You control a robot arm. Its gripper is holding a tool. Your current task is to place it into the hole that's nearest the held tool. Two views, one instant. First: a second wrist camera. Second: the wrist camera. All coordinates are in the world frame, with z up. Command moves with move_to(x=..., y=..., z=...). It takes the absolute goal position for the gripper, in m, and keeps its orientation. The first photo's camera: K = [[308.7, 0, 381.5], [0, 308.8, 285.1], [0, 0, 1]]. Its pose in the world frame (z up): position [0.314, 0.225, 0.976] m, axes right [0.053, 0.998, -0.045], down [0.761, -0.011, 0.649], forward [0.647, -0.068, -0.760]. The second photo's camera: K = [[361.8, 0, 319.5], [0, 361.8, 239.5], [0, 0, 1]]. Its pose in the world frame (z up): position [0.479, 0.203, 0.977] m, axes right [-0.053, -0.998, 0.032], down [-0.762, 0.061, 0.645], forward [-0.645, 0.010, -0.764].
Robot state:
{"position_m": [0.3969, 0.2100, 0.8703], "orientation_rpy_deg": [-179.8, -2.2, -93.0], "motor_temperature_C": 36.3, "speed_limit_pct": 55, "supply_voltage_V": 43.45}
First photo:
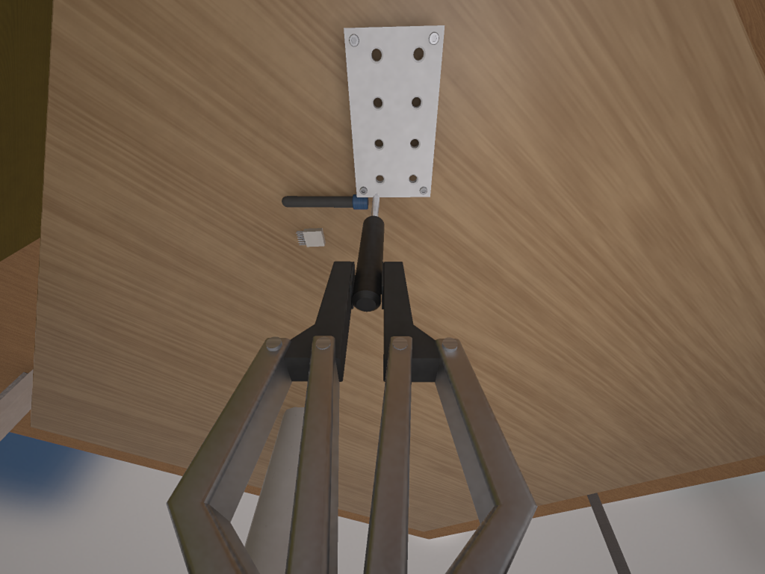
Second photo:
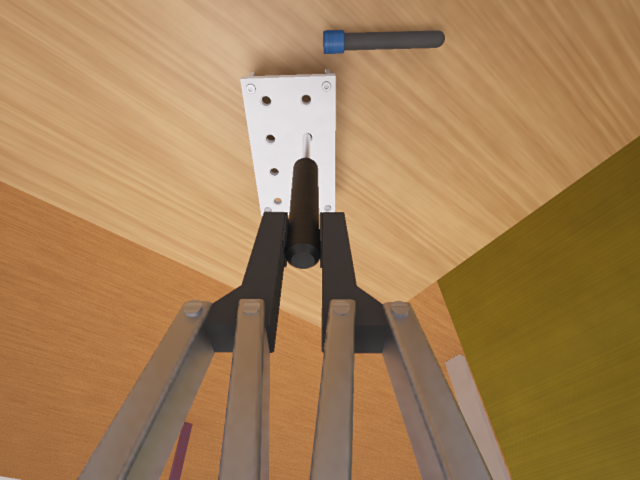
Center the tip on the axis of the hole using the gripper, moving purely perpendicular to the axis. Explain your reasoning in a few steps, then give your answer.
Now at [0.3969, 0.2100, 0.8703]
Move by [0.0050, -0.0002, 0.0000]
x: 0.3969 + 0.0050 = 0.4019
y: 0.2100 - 0.0002 = 0.2098
z: 0.8703 + 0.0000 = 0.8703
=> move_to(x=0.4019, y=0.2098, z=0.8703)
